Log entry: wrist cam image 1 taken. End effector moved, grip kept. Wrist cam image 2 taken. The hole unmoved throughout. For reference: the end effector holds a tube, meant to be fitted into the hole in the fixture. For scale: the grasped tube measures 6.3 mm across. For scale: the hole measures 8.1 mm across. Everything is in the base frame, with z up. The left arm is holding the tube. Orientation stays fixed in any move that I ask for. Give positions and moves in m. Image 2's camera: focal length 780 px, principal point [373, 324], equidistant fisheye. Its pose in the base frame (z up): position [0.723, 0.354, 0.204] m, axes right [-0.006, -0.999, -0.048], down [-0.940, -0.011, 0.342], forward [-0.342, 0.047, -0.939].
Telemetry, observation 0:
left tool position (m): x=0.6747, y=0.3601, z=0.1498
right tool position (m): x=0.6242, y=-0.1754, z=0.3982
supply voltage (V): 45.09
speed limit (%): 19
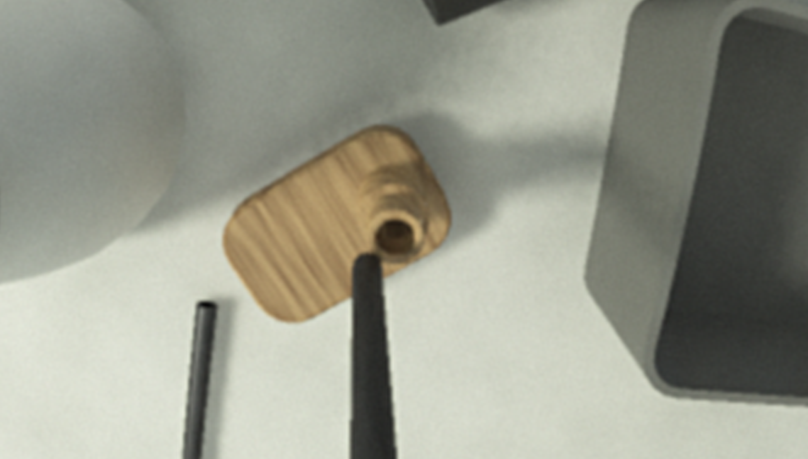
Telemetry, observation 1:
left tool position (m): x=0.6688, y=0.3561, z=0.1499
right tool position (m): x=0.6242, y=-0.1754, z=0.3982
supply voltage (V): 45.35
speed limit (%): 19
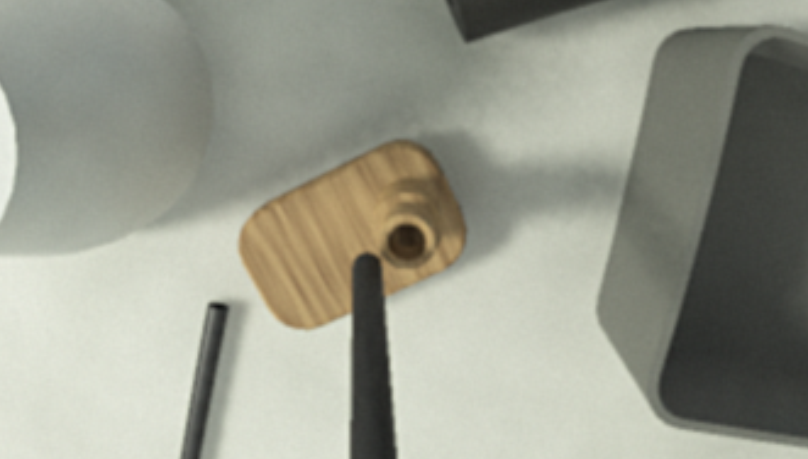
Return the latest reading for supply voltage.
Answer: 45.35 V

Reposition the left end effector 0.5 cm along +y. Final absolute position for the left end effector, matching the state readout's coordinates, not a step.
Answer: x=0.6688, y=0.3611, z=0.1499
